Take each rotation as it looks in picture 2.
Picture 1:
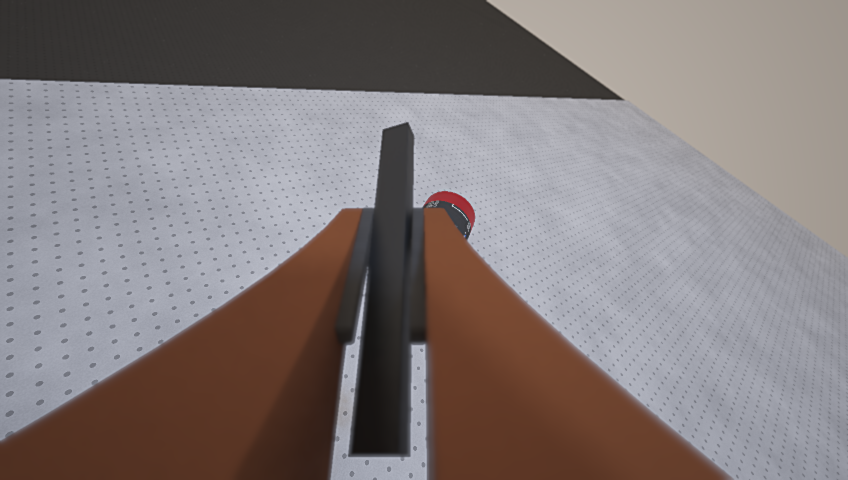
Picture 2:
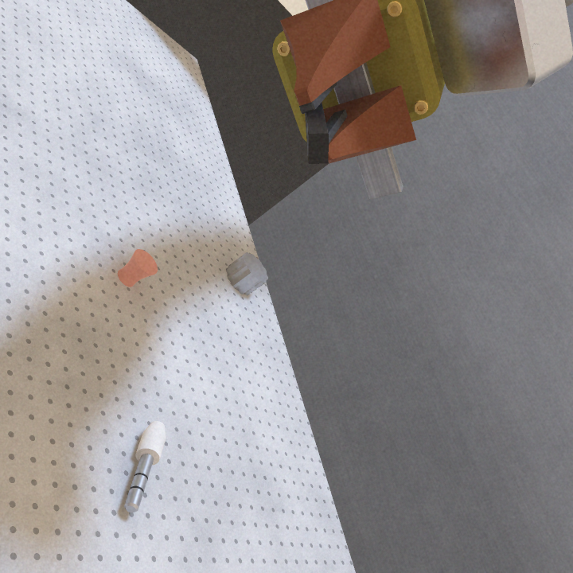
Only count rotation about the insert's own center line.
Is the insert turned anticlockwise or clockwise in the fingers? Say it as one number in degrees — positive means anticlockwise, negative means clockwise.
-19

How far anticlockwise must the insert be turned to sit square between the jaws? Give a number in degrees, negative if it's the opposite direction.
19

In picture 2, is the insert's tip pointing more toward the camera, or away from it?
toward
